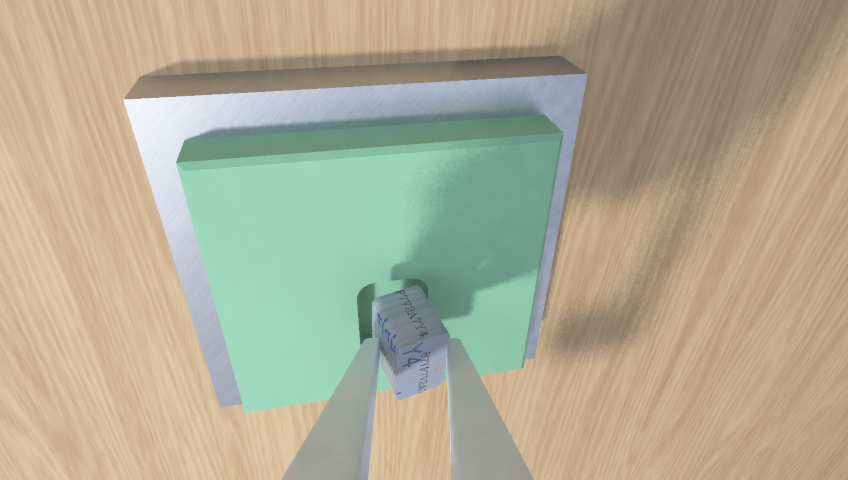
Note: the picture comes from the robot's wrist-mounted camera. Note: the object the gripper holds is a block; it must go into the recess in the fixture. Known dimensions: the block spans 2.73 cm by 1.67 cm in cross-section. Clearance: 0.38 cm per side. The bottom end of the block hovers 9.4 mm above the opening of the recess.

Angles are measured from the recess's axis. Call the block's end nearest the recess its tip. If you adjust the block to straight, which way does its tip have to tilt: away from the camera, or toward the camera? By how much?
Away from the camera, 10 degrees

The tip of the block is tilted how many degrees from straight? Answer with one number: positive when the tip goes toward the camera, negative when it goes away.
+10°

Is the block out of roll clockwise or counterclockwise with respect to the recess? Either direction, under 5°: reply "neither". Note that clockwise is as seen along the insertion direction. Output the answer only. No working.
neither

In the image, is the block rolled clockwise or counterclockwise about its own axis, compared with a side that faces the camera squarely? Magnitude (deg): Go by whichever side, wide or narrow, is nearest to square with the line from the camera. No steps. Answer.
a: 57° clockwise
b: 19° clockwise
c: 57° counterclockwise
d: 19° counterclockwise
b

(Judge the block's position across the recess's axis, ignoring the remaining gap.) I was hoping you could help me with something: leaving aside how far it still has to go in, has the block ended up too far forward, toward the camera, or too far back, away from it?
forward

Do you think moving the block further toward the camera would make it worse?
Yes

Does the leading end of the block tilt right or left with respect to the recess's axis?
left

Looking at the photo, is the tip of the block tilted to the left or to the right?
To the left.

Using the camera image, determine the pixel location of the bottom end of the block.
[396, 319]

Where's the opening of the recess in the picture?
[393, 319]

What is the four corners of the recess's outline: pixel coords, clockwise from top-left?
[355, 285], [428, 276], [426, 349], [361, 359]

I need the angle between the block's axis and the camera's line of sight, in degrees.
54°

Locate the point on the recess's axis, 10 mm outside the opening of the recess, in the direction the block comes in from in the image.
[398, 339]

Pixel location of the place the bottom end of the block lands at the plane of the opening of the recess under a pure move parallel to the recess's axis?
[391, 300]

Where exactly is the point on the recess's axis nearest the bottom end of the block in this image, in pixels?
[398, 338]
